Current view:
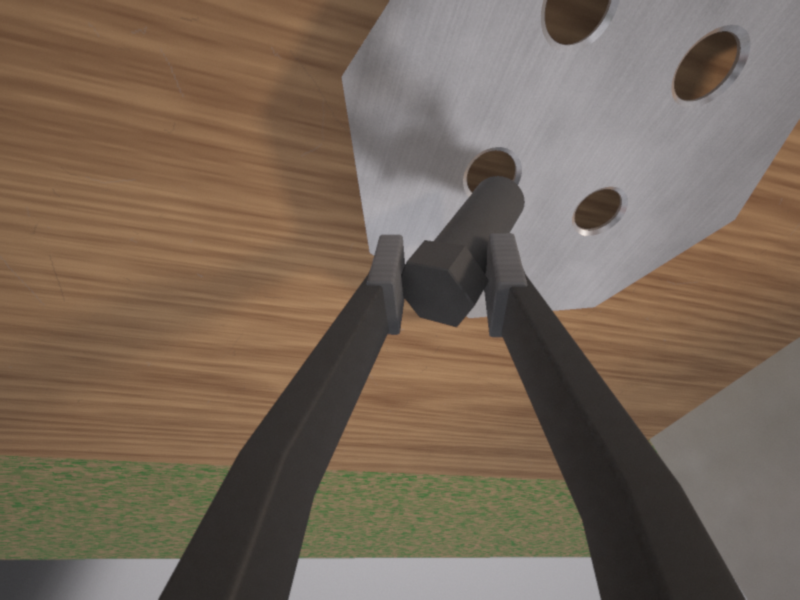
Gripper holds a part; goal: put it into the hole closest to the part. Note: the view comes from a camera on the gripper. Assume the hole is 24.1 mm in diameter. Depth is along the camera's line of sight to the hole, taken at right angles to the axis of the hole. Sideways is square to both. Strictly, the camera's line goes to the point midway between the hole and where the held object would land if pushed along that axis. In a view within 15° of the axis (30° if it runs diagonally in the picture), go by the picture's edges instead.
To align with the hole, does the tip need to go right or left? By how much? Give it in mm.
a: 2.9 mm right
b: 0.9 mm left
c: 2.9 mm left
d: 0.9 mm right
a
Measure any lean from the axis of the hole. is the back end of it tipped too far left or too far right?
left
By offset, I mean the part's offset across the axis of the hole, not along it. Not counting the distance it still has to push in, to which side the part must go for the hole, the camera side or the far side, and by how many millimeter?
To the camera side, 4.1 mm.
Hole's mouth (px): (492, 177)
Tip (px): (498, 200)
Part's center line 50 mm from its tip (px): (453, 265)
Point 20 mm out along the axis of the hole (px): (503, 195)
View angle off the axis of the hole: 28°
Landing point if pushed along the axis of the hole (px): (490, 187)
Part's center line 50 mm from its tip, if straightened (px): (536, 265)
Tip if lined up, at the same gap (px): (500, 190)
